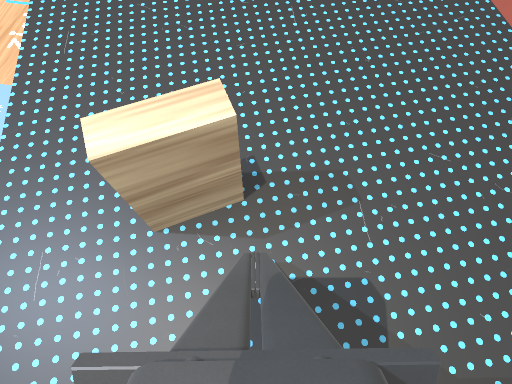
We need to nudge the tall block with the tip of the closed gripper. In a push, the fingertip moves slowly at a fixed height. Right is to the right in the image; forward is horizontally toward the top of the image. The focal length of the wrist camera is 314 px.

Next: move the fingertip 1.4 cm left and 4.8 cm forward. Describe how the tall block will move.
It slides, and turns counterclockwise by about 20° (seen from above).

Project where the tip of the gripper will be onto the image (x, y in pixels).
[232, 177]

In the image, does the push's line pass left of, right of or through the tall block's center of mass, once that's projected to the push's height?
Right of it

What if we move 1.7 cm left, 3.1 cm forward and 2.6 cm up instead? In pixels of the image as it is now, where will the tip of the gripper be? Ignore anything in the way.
[220, 182]
